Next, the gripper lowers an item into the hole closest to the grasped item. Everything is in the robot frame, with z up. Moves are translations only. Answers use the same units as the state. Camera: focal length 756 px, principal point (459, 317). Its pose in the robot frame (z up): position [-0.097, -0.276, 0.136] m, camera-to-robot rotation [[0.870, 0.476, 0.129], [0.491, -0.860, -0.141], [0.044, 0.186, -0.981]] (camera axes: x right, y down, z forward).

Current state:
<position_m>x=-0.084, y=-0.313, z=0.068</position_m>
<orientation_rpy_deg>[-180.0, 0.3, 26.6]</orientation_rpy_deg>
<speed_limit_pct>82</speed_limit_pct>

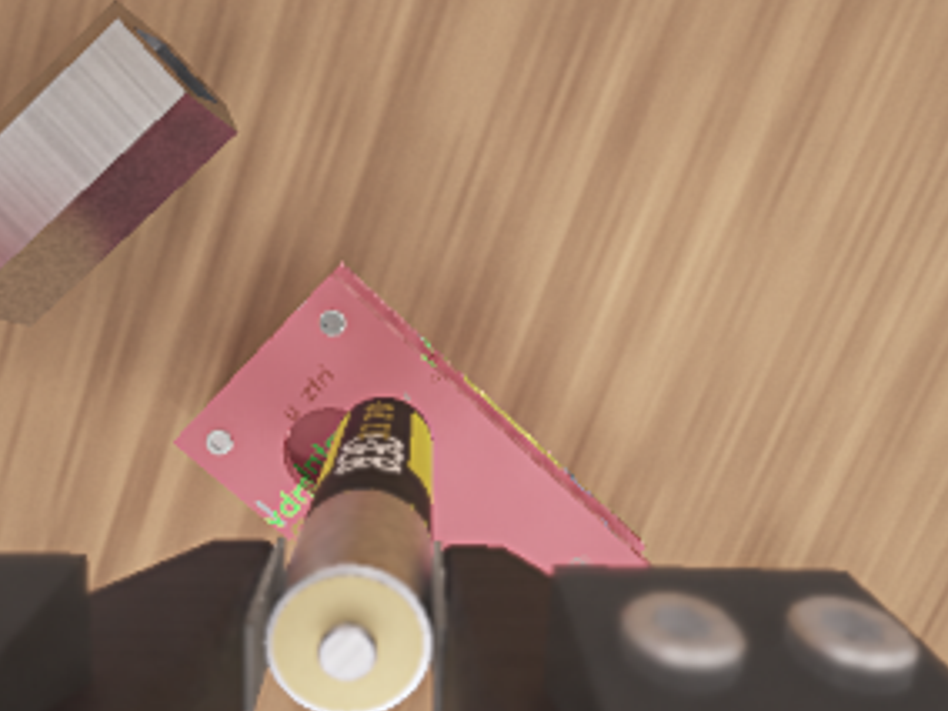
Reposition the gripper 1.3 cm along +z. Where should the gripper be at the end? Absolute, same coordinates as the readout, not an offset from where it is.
x=-0.084, y=-0.313, z=0.081
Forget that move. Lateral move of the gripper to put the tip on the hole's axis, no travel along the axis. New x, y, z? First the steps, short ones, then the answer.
Now at x=-0.084, y=-0.313, z=0.068
Move by x=-0.005, y=-0.010, z=0.000
x: -0.084 - 0.005 = -0.089
y: -0.313 - 0.010 = -0.323
z: 0.068 + 0.000 = 0.068
Answer: x=-0.089, y=-0.323, z=0.068
